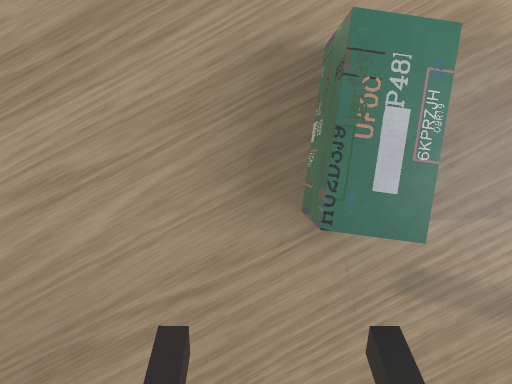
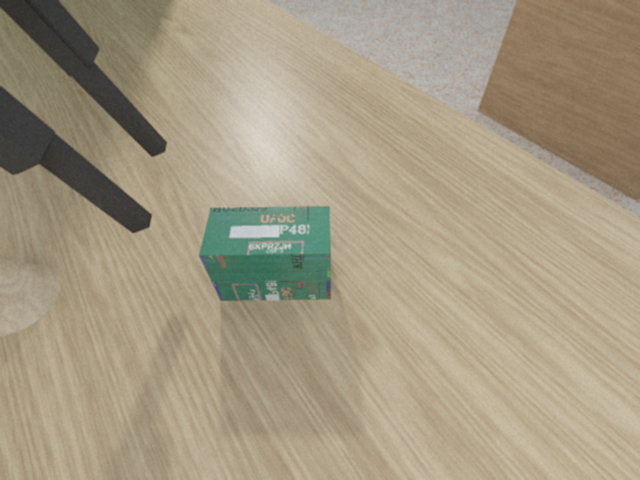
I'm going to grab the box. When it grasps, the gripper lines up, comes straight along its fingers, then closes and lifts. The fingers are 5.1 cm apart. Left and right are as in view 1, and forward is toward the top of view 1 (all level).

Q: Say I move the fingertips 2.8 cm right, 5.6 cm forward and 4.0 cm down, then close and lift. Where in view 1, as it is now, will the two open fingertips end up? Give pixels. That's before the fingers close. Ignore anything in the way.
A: (277, 145) and (415, 146)

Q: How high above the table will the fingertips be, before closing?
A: 1.7 cm

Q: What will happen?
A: It's held firmly, and lifts cleanly.
